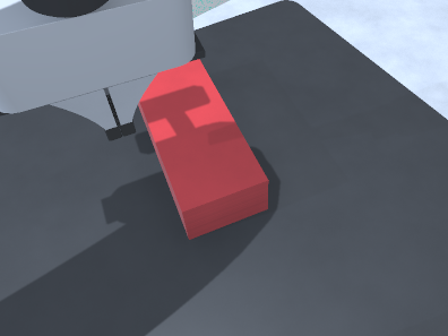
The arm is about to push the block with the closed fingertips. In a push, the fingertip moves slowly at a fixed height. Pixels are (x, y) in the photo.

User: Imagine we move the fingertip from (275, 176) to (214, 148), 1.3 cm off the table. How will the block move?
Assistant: It slides, and turns clockwise by about 15° (seen from above).
